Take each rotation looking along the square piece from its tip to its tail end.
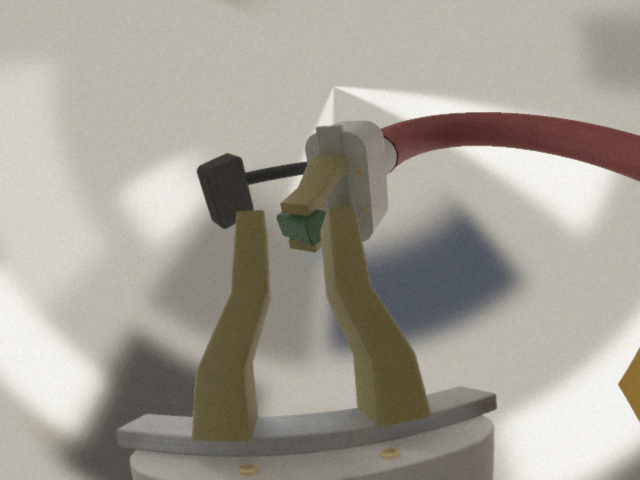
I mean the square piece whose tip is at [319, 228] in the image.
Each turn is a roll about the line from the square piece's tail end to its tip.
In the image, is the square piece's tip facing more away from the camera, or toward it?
Toward

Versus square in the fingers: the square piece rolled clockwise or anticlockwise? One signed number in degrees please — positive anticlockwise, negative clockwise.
7
